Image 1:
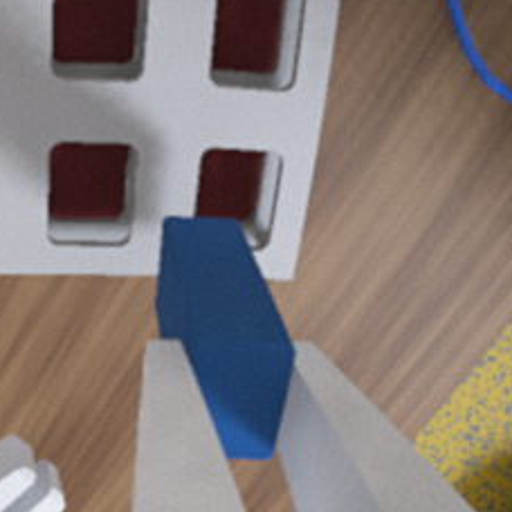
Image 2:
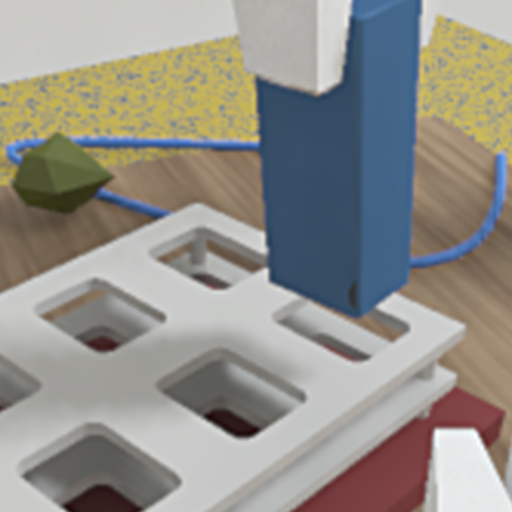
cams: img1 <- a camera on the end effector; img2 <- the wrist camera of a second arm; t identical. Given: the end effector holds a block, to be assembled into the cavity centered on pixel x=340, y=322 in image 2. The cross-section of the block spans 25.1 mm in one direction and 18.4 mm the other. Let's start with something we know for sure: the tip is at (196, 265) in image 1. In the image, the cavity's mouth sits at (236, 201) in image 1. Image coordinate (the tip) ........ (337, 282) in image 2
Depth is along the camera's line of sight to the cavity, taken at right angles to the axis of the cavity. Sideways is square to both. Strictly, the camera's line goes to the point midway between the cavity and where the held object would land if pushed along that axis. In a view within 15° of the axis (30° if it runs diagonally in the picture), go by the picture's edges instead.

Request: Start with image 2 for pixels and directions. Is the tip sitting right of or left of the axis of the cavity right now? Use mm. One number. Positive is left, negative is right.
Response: 1.3

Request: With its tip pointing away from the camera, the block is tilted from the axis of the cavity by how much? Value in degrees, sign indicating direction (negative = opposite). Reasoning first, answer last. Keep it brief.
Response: If it were straight, the block would be seen about 59° from end-on
It's seen about 58° from end-on
Its back end leans 59 - 58 = 1° towards the camera, so its tip points away from the camera
=> 1

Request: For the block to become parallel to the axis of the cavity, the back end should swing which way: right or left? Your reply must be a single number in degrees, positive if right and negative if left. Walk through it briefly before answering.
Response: Tip at (337, 282)
30 mm back along its center line: (336, 145)
If it were straight, that would be at (349, 143)
The difference has a component of 12.9 px left
At about 5.27 px/mm, that's 12.9 / 5.27 = 2.4 mm
Its back end leans asin(2.4 / 30) = 5° that way, so its tip points right
=> 5

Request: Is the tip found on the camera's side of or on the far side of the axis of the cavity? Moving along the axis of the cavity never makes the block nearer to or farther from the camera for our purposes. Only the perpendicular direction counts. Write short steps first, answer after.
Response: Image 2: tip at (337, 282), cavity at (340, 322)
Image 1: tip at (196, 265), cavity at (236, 201)
Let g be the gap along the axis, d the offset away from image 2's camera, and s the offset to the right in image 2
s ≈ -1.3 mm
In image 2 it looks 8.3 mm out along the axis: 0.84 g + 0.54 d = 8.3
In image 1 it looks -15.9 mm across the axis (right is positive): 1.0 d + 0.03 s = -15.9
Solving: g = 20.1 mm, d = -15.9 mm
=> Camera's side

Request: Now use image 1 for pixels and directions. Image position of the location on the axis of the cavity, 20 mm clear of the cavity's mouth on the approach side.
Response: (256, 235)

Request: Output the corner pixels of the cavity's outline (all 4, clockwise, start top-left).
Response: (201, 146), (285, 151), (268, 251), (189, 249)

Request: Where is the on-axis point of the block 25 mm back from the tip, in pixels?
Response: (211, 316)

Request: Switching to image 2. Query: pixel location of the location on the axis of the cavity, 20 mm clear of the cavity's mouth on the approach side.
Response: (347, 246)

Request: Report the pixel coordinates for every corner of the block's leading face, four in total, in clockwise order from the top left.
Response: (267, 282), (320, 247), (409, 282), (357, 320)

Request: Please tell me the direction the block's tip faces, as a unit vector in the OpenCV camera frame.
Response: [0.08, 0.72, 0.69]

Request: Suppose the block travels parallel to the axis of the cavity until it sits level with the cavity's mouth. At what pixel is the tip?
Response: (331, 360)

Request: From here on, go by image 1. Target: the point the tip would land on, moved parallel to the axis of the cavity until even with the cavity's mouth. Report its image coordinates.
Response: (182, 228)

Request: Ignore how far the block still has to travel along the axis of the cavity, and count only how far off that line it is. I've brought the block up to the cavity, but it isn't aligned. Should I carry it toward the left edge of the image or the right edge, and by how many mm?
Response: The right edge, 16.0 mm
